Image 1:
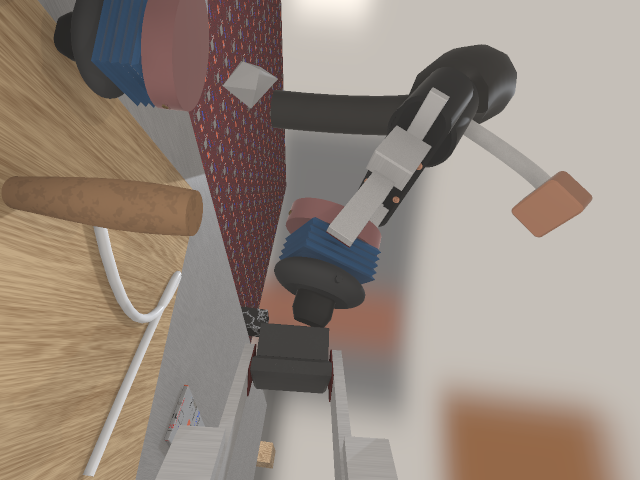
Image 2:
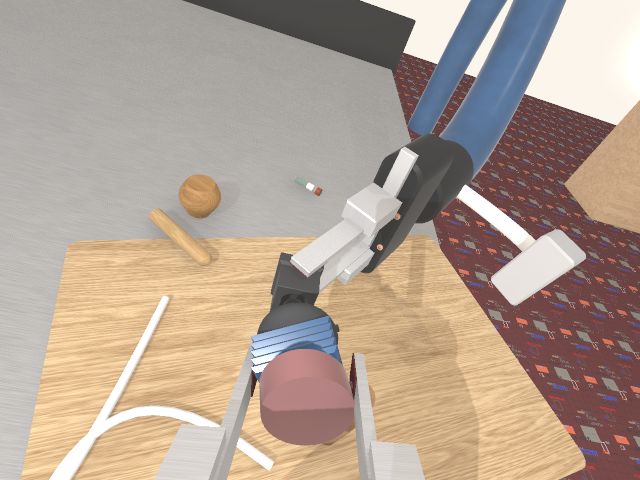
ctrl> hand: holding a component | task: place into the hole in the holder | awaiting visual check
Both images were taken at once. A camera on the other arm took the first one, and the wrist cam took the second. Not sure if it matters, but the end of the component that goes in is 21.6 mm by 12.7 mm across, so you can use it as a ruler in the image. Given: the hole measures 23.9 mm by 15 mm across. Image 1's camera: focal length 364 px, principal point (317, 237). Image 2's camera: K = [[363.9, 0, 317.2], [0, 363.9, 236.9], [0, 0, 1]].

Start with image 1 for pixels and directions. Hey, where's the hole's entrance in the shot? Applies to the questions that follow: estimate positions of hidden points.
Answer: (294, 334)
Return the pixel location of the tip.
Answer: (308, 323)
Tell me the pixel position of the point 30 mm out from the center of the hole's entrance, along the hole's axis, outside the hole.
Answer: (299, 280)
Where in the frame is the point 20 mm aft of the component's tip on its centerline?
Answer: (319, 286)
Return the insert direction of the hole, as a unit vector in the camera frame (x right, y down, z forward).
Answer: [-0.05, 0.80, -0.59]
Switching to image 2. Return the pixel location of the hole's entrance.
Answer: (292, 305)
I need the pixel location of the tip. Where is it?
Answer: (293, 308)
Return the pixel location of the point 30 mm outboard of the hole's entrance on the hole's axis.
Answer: (286, 354)
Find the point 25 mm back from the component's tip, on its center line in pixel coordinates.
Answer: (299, 346)
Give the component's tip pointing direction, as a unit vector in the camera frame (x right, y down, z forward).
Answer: [-0.16, -0.59, 0.79]
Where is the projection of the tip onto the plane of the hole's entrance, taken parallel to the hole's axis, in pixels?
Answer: (294, 299)
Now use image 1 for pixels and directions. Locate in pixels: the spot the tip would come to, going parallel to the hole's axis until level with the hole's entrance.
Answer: (308, 335)
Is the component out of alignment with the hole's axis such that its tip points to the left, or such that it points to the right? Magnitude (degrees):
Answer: Left, 12 degrees
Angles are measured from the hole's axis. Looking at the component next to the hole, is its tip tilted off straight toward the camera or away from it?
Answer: Its tip is tilted off away from the camera.
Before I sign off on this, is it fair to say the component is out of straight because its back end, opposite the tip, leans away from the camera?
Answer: No
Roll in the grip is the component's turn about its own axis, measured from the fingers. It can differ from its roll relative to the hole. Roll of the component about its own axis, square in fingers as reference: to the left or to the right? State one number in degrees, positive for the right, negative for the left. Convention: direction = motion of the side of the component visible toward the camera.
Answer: +15
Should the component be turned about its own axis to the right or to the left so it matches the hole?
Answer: Left
